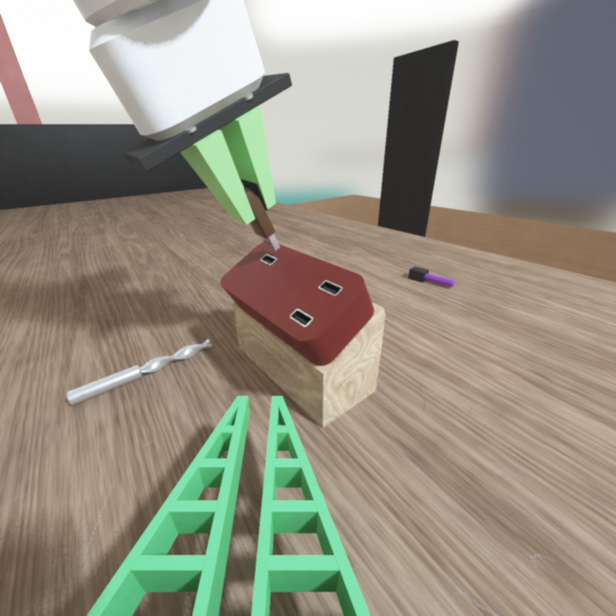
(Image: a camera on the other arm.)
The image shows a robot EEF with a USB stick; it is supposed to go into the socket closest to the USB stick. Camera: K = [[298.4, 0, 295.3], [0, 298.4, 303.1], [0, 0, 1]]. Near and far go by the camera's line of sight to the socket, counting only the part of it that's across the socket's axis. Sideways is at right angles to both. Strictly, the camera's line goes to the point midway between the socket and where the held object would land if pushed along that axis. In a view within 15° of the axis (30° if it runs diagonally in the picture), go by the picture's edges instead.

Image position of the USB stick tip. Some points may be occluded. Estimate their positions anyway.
(272, 247)

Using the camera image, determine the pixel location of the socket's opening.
(268, 259)

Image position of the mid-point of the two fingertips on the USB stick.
(253, 211)

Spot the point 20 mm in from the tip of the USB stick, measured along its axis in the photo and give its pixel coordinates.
(260, 223)

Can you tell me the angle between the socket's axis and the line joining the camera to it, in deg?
58

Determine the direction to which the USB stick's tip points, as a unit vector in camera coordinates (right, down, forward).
[0.35, 0.64, 0.68]

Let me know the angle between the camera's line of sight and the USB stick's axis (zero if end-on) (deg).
59

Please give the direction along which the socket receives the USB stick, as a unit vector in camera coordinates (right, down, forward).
[0.40, 0.64, 0.66]

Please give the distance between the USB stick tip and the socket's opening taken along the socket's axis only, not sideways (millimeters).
5.0

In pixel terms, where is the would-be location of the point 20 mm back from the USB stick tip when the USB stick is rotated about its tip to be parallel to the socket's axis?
(259, 223)

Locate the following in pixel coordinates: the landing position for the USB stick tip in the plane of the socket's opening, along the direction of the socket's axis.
(276, 252)

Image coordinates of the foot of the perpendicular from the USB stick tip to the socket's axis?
(265, 254)

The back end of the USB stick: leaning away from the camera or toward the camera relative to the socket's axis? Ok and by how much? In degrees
2° toward

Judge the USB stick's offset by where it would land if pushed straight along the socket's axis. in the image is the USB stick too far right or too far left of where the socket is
too far right

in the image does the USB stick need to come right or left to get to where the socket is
left

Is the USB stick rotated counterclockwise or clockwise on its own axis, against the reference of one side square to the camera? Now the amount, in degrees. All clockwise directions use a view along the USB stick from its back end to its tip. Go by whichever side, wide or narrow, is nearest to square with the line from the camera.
23° counterclockwise

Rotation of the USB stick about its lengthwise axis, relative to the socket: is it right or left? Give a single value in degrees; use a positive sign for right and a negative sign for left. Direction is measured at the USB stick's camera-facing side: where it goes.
0
